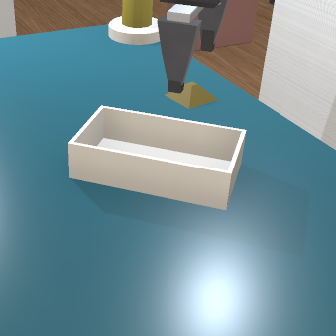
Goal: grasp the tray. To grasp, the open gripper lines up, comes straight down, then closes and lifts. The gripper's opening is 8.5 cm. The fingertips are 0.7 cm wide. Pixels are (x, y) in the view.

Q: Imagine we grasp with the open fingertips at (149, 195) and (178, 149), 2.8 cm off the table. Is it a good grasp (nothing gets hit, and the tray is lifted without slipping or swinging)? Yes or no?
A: Yes
